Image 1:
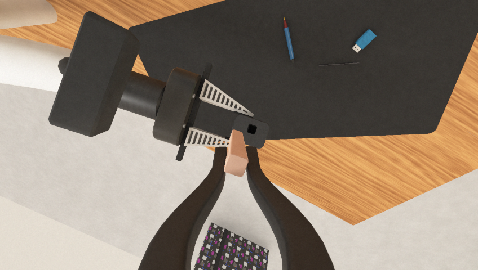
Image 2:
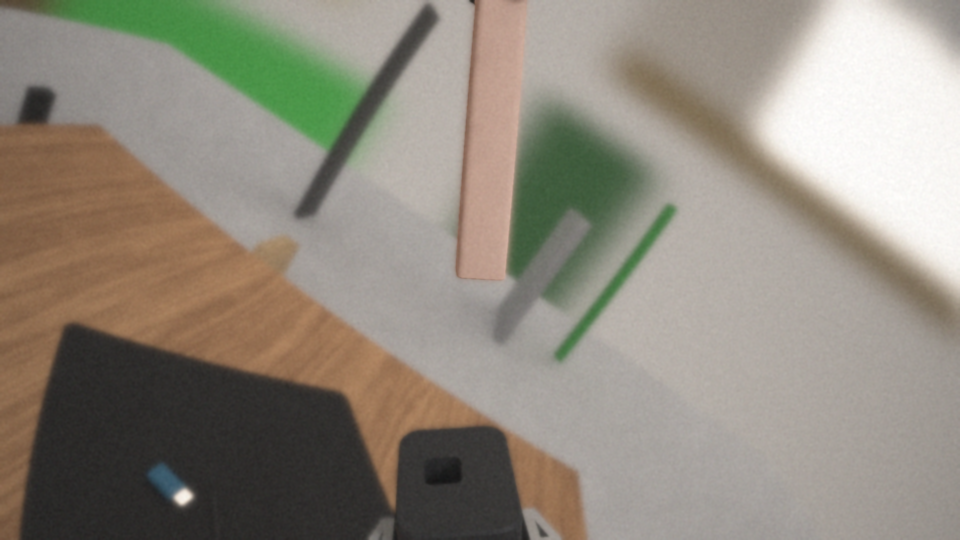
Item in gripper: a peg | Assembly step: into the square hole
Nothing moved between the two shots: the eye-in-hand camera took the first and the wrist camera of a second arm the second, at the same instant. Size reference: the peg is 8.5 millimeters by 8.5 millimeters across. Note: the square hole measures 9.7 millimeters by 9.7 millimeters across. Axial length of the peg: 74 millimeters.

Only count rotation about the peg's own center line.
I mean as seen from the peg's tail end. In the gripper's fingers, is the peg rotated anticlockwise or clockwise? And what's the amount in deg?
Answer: 19° clockwise
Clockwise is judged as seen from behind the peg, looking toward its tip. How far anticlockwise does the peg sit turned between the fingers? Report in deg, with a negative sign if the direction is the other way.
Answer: -19
